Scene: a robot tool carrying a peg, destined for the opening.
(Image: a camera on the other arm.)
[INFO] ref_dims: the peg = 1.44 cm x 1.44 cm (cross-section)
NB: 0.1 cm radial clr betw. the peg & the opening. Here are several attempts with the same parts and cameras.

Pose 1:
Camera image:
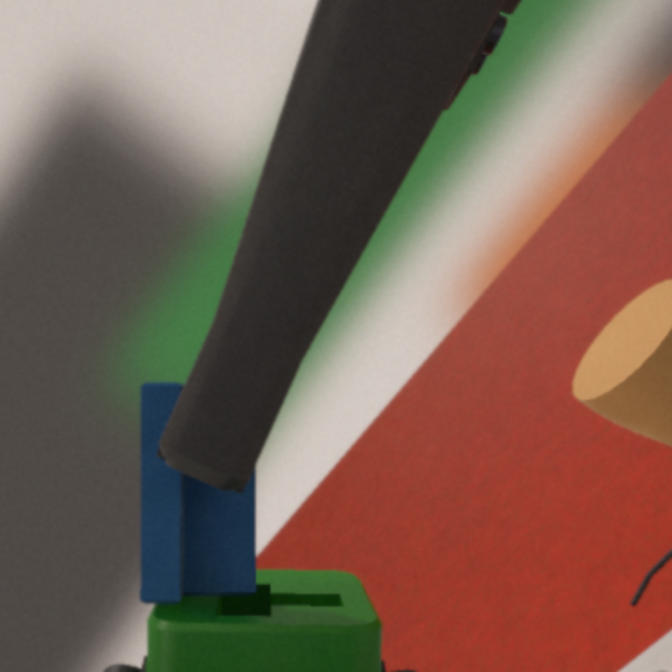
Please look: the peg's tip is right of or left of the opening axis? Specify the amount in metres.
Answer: Left, 0.0105 m
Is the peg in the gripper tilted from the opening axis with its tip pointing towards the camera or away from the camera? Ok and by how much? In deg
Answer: Towards, 2°
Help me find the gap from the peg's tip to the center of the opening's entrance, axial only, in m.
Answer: 0.0005 m

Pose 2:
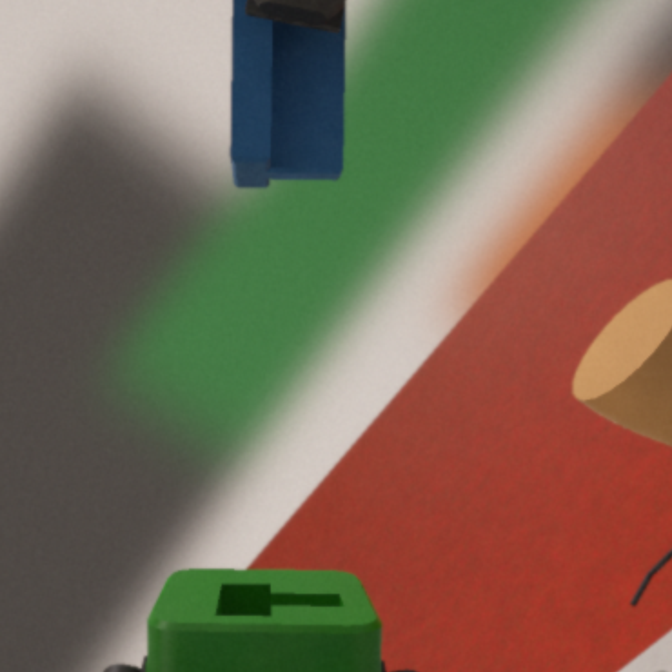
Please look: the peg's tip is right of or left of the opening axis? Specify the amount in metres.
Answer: 0.0000 m
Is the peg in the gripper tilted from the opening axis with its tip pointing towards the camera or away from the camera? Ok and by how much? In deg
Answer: 0°
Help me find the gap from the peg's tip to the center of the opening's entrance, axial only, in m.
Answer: 0.0561 m

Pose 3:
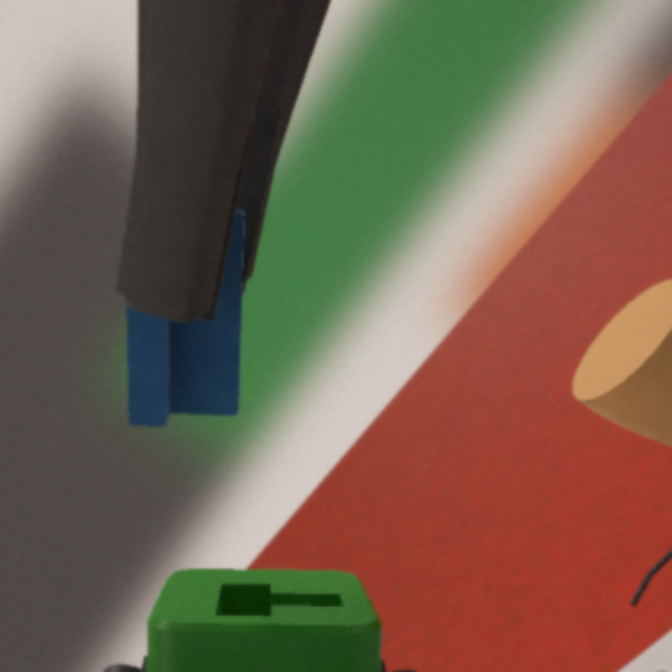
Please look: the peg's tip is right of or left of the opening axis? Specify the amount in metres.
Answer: Left, 0.0131 m
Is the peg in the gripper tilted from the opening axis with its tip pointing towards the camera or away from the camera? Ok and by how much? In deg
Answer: Away, 18°
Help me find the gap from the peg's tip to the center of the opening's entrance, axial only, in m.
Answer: 0.0248 m

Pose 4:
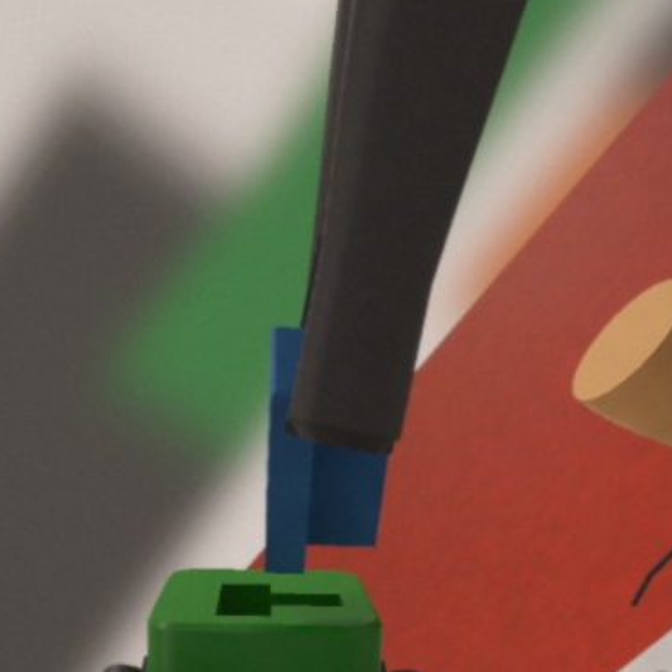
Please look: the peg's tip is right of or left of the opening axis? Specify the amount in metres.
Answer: Right, 0.0050 m
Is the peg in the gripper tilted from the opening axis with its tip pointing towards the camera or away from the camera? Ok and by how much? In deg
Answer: Away, 34°
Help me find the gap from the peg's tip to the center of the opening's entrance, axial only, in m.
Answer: 0.0085 m

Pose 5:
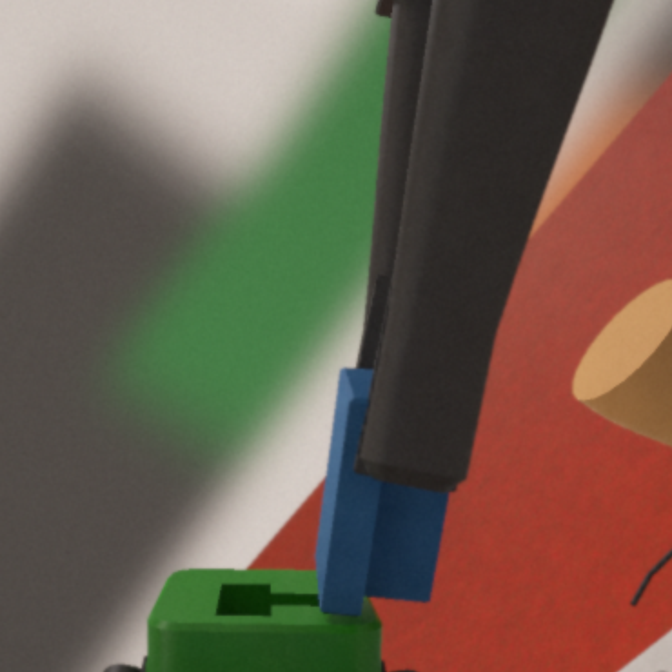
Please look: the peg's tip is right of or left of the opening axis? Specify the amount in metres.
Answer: Right, 0.0120 m
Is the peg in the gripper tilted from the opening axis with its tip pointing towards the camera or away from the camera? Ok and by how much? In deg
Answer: Away, 16°
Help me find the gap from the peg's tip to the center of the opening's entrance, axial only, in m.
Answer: 0.0018 m

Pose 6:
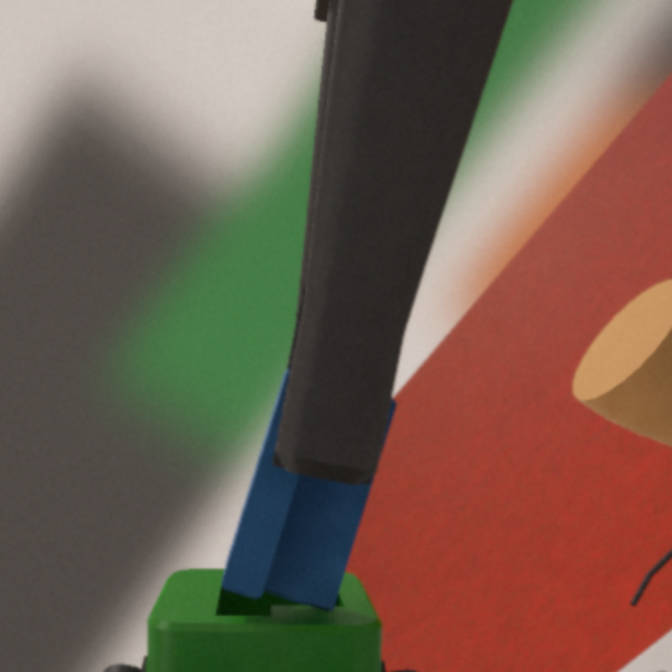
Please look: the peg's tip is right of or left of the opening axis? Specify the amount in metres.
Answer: Left, 0.0005 m
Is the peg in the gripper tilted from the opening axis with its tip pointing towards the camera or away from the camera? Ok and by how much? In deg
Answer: Towards, 1°
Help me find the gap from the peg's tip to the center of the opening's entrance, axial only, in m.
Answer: 0.0021 m

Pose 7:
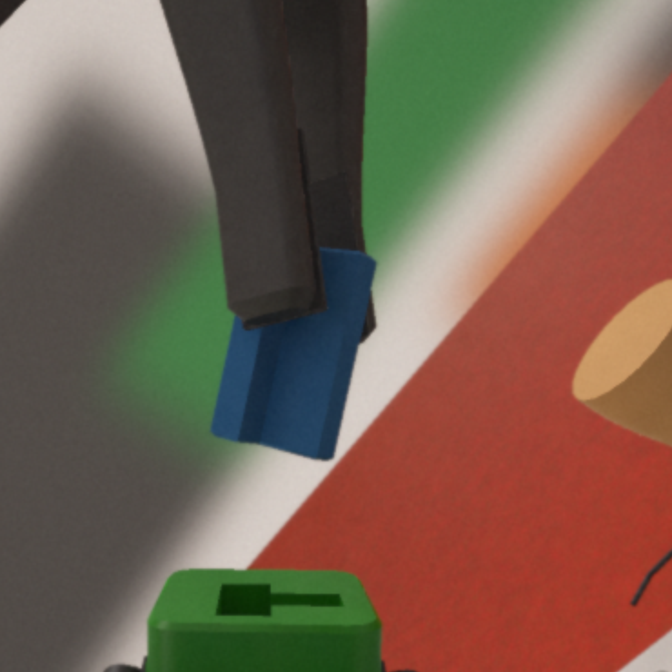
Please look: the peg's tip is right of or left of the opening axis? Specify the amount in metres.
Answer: Left, 0.0002 m
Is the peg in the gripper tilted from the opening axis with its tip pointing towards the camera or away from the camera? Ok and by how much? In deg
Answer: 0°
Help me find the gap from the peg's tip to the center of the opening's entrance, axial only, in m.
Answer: 0.0196 m

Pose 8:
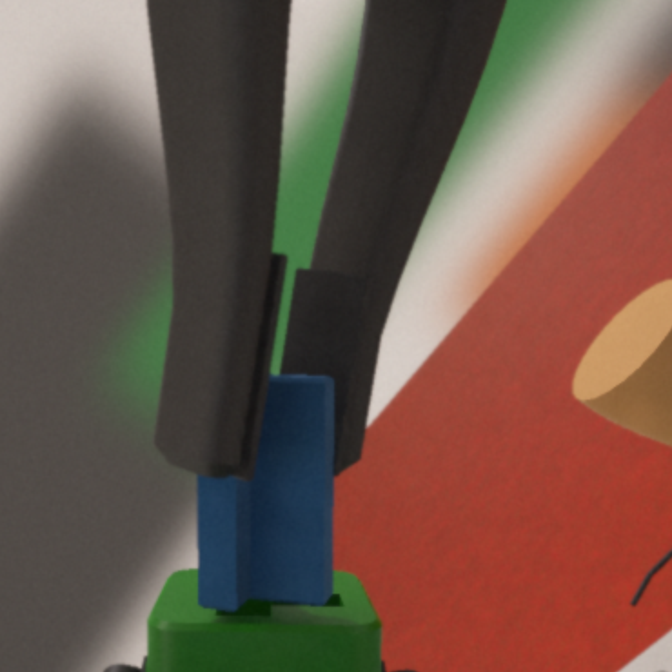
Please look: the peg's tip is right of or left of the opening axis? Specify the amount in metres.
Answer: Left, 0.0009 m
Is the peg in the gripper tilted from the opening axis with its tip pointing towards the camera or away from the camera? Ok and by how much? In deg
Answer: Away, 5°
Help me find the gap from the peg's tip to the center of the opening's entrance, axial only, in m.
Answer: 0.0018 m
